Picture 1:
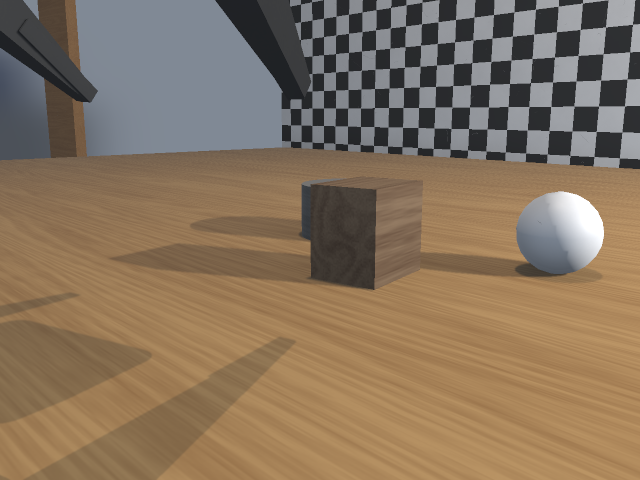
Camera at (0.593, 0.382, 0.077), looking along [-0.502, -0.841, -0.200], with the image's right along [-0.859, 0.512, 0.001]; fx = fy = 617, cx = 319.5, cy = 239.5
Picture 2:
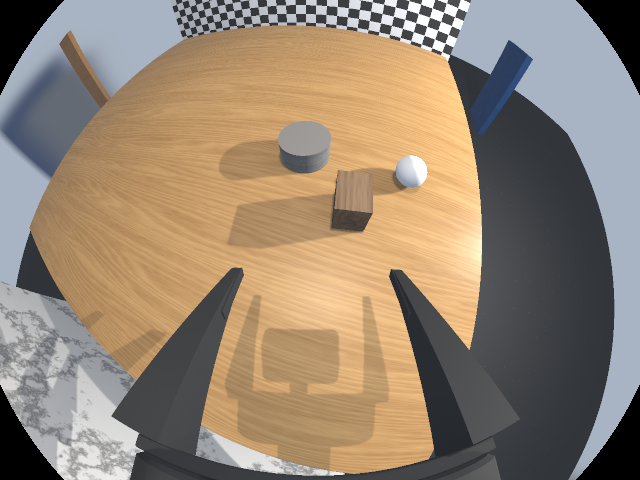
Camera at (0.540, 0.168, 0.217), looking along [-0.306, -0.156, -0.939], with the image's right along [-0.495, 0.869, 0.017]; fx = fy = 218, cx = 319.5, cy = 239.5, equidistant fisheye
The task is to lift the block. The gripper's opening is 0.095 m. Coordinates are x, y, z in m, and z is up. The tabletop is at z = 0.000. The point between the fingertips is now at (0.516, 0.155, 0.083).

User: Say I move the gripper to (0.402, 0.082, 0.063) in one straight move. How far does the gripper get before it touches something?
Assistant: All the way
